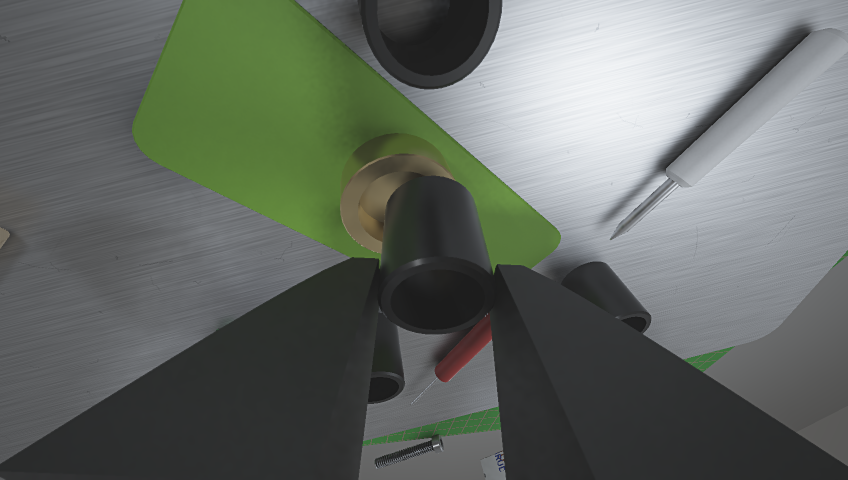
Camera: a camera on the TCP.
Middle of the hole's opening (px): x=402, y=210

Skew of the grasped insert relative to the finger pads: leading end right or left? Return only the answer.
Left
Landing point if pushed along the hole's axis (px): x=425, y=200

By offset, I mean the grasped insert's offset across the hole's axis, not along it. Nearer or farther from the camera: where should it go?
farther

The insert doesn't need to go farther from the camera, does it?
Yes, it does.
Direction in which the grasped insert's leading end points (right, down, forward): [-0.03, -0.67, 0.74]
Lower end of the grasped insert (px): x=430, y=216

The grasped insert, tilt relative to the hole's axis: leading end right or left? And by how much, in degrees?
Right, 8°

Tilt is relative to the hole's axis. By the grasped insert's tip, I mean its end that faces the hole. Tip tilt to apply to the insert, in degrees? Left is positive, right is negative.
+8°
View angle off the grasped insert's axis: 37°
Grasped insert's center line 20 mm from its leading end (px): x=434, y=265
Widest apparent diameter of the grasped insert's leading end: 92 px
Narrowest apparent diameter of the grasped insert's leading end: 73 px
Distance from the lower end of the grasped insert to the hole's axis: 7.9 mm
